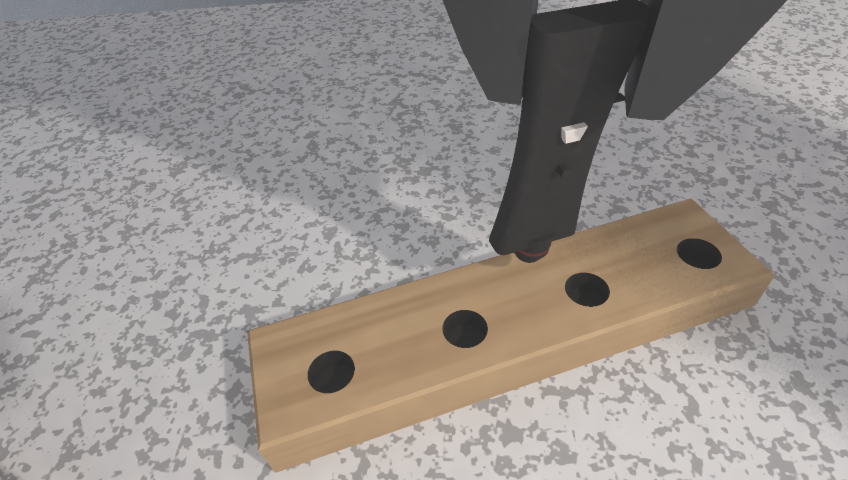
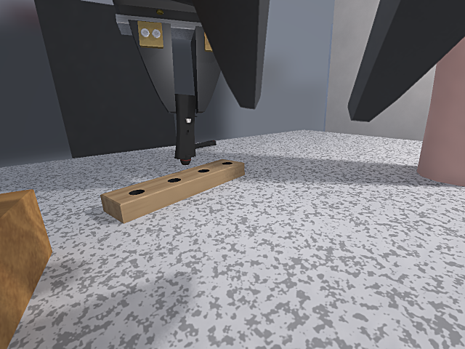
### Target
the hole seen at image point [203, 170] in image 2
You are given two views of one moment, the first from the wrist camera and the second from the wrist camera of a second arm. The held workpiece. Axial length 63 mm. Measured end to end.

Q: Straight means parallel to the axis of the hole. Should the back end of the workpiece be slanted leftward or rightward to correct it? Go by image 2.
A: It should be slanted leftward.
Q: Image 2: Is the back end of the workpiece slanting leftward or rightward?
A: It slants rightward.
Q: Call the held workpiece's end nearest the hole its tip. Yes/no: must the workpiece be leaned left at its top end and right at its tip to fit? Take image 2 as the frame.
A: yes
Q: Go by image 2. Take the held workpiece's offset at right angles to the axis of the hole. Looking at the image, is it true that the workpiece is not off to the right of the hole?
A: Yes
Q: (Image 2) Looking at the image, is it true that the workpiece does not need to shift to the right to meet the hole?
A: No
